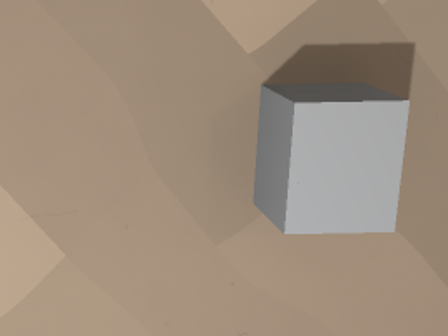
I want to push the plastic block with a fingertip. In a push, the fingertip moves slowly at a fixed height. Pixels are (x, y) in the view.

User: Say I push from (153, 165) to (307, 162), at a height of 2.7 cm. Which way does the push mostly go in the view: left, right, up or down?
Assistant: right

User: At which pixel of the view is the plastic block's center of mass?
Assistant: (325, 155)

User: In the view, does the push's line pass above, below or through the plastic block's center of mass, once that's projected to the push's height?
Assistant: Through it

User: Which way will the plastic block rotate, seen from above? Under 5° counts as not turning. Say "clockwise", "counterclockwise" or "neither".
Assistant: neither
